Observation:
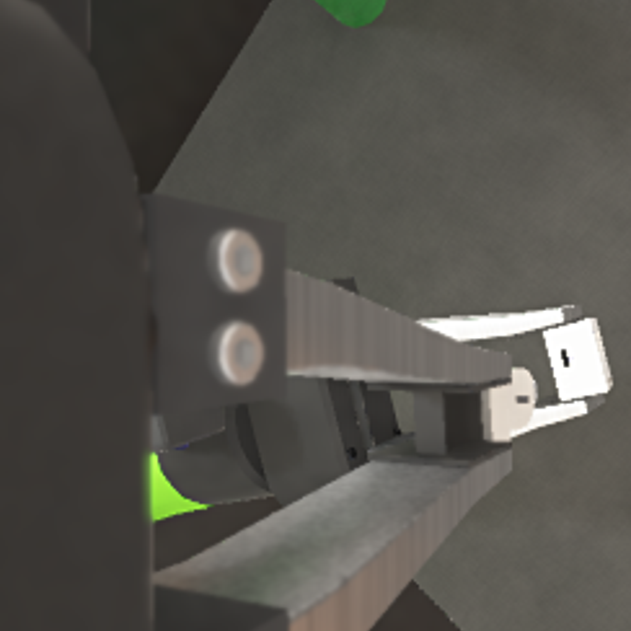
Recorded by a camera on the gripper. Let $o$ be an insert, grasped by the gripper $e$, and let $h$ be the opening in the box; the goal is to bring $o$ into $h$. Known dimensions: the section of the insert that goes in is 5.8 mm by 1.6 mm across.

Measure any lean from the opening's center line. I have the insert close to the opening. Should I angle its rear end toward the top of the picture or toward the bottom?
Bottom
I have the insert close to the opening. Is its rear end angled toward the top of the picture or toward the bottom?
Top
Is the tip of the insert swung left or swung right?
It's swung right.
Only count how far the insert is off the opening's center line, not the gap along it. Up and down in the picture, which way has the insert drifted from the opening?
Down
